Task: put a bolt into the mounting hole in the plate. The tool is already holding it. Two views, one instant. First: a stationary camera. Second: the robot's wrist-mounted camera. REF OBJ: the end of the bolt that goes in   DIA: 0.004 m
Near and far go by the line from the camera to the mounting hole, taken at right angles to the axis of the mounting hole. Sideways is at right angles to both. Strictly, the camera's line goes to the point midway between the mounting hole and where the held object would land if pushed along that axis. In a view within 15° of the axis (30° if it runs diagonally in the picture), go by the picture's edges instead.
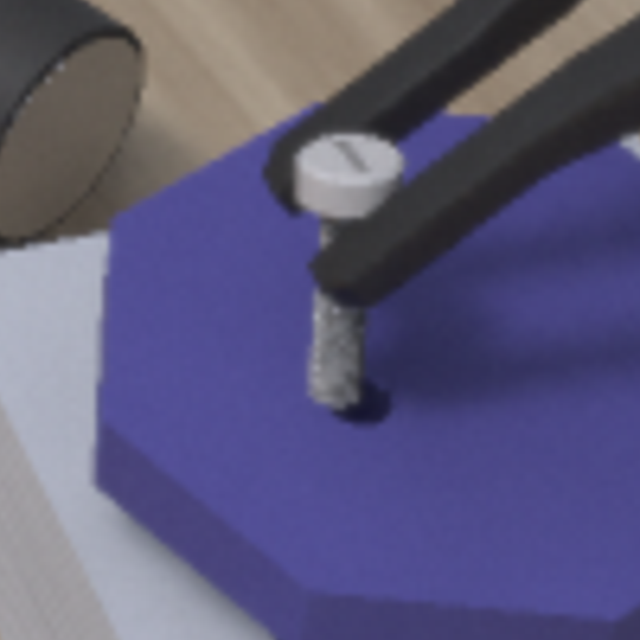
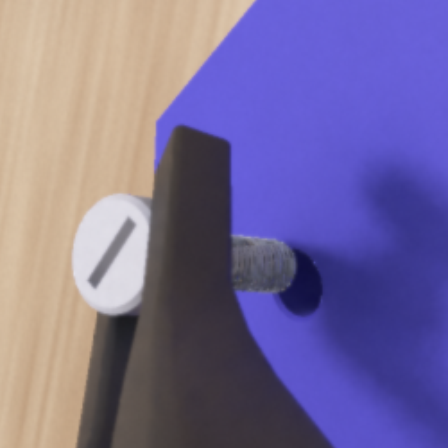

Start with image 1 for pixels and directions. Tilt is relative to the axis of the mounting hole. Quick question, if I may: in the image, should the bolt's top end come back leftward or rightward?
It should come back 6° rightward.
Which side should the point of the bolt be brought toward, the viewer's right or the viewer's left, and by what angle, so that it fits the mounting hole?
The viewer's left, 6°
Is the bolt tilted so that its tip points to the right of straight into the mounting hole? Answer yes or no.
yes
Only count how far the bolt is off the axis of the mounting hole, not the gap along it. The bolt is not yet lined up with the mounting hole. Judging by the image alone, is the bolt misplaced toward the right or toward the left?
Toward the left
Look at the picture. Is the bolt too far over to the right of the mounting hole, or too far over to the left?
left
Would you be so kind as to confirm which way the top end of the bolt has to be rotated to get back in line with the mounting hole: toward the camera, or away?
Toward
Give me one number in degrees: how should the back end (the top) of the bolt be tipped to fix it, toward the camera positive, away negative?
+14°
